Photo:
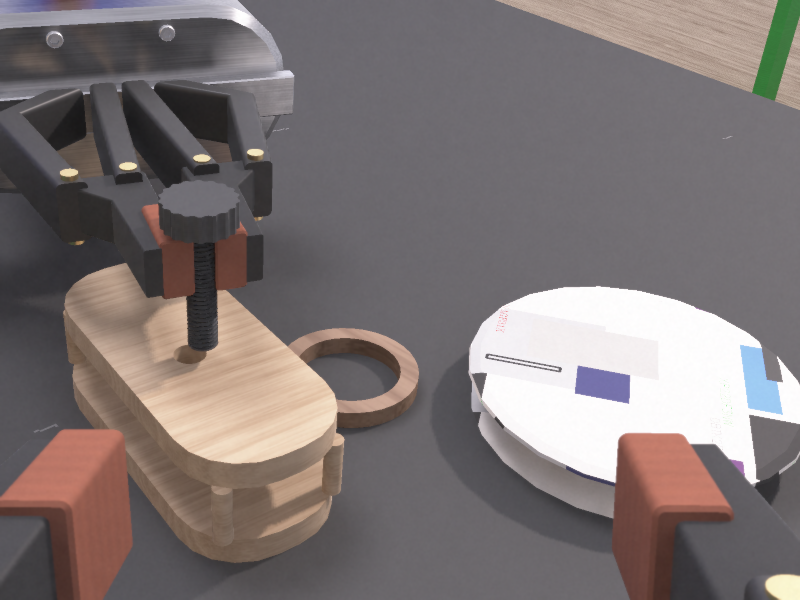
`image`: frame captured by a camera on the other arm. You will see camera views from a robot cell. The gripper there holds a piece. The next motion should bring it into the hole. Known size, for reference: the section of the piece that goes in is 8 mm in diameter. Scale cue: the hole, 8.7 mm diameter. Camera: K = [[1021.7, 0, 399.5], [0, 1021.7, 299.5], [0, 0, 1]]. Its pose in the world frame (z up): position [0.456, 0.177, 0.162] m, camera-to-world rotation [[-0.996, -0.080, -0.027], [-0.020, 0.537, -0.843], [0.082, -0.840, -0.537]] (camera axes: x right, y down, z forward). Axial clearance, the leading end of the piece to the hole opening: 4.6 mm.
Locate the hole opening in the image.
[189, 354]

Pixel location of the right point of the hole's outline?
[206, 353]

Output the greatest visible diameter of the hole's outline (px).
34 px

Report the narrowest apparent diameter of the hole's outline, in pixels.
19 px

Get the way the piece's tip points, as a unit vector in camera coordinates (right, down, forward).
[-0.08, 0.84, 0.54]

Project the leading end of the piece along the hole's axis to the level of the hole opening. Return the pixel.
[203, 357]

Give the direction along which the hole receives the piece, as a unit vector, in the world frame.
[0.00, 0.00, -1.00]

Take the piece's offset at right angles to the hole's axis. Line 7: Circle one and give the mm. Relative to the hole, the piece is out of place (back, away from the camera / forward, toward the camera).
Forward, toward the camera, 1.9 mm

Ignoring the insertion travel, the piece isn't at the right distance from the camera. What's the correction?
Move it farther from the camera.

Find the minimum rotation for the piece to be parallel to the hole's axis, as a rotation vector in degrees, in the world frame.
[0, 0, 0]

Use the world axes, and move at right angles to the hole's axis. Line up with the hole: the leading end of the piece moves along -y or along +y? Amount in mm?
-y, 1.1 mm

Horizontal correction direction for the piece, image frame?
left

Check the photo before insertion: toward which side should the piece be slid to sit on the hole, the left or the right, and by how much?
The left, 3.4 mm
